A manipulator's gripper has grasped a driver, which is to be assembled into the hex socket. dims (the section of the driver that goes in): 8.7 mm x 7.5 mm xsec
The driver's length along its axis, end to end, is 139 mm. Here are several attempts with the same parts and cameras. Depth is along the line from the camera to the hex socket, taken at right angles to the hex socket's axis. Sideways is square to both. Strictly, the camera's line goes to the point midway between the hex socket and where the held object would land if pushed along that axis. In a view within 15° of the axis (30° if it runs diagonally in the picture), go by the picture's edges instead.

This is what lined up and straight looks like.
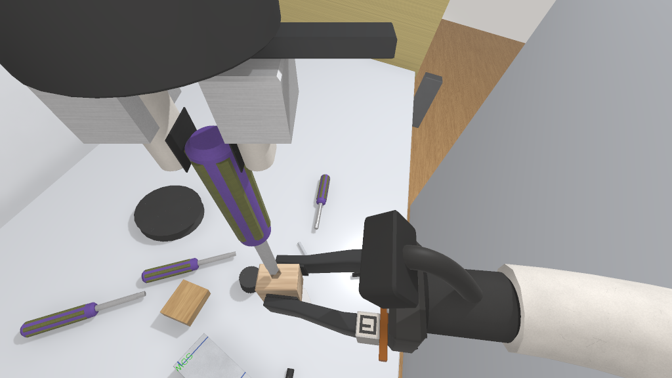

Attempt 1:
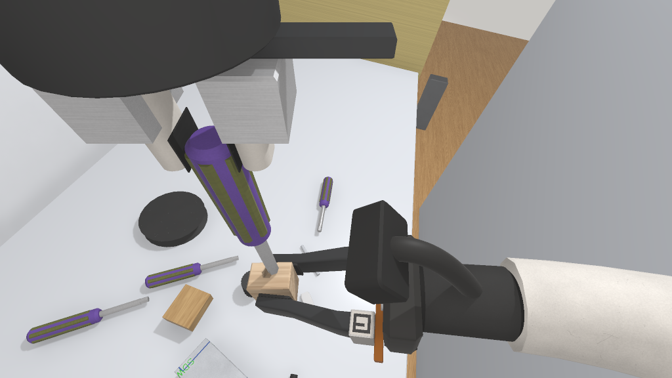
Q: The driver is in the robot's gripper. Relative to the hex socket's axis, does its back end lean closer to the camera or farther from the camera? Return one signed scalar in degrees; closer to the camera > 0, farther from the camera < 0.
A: 3

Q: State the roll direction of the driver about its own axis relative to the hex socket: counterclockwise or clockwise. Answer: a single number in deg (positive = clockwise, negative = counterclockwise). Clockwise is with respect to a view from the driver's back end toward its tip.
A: -20

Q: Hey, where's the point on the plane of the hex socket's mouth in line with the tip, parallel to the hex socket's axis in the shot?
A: (273, 270)

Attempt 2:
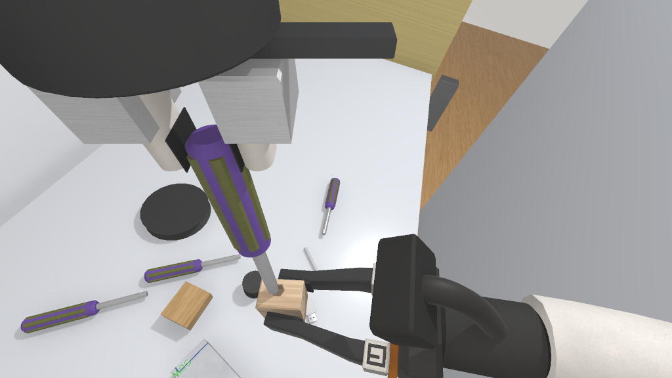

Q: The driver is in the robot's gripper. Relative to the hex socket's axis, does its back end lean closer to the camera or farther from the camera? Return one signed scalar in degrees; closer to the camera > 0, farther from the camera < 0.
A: -7

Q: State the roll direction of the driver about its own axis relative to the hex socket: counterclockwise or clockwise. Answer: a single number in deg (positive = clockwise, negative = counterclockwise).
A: 11

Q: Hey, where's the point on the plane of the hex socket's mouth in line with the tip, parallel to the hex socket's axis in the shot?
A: (273, 289)

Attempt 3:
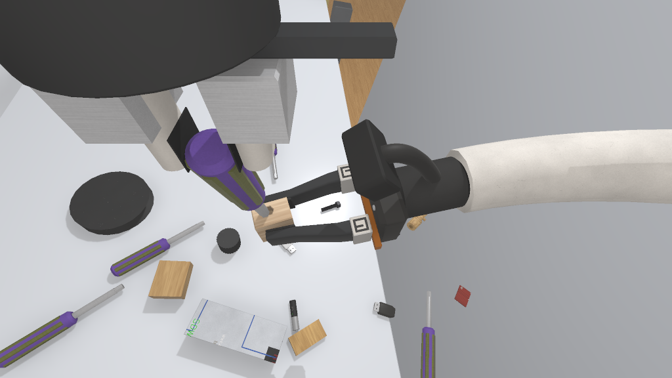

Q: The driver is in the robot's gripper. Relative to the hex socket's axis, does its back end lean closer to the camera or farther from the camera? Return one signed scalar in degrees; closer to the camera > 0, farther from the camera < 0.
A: 12

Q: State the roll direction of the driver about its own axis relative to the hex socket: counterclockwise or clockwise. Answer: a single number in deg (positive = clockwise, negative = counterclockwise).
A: 0

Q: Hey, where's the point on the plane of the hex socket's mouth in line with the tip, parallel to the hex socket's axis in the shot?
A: (264, 213)

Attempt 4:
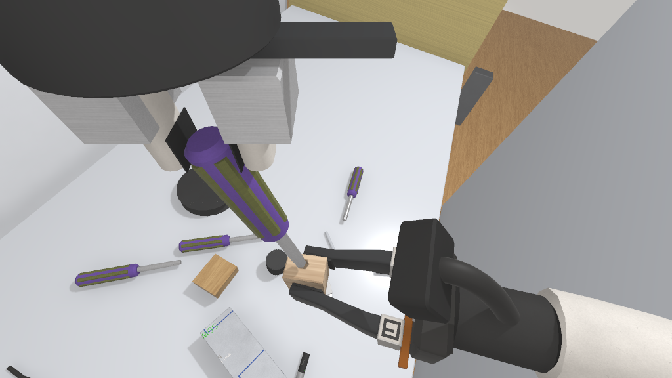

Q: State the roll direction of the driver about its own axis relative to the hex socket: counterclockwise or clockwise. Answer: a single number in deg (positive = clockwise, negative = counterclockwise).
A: -9

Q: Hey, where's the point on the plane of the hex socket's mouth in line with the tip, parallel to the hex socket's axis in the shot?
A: (302, 265)

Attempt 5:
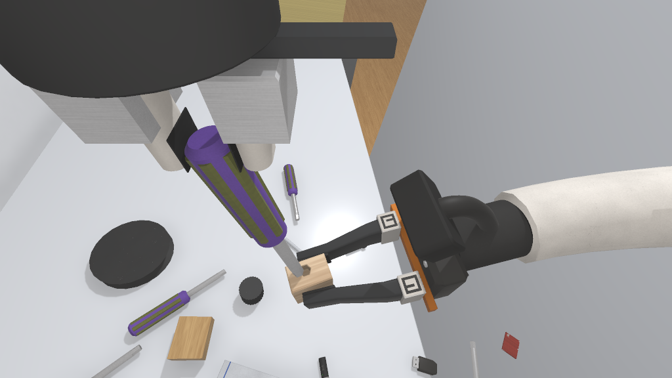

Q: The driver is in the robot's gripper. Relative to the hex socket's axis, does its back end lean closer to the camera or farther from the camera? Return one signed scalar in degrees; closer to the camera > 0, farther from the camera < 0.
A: -8

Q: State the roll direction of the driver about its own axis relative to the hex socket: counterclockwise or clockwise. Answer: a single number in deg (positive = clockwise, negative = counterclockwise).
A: -2

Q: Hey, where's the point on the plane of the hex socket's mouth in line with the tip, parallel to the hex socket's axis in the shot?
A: (298, 272)

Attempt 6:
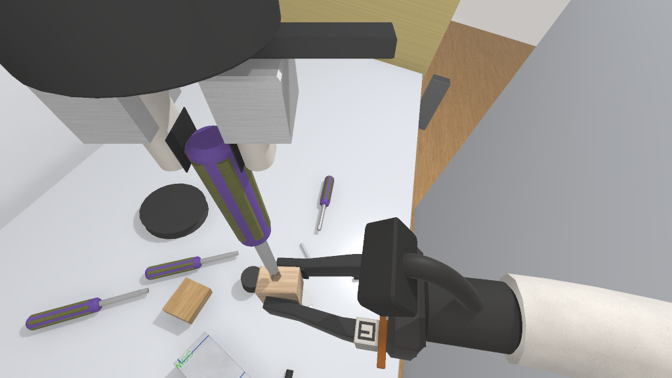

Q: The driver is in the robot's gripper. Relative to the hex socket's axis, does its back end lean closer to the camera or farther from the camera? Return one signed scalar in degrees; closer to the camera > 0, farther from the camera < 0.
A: 0

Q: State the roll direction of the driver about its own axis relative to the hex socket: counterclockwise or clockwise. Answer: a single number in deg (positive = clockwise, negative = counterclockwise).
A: -2

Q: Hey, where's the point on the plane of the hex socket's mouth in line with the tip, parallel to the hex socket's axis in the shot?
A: (275, 274)

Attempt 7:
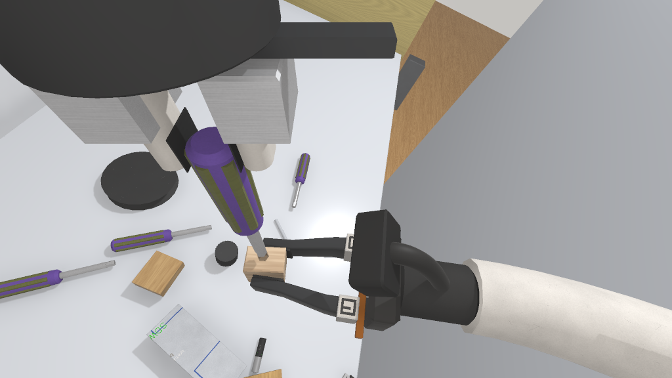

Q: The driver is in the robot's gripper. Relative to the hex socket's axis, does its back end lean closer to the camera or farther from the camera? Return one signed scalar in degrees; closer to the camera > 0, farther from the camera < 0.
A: 0

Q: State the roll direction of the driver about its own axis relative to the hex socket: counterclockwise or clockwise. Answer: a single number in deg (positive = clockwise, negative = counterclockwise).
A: -7

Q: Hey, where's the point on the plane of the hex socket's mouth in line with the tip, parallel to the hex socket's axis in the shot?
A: (262, 256)
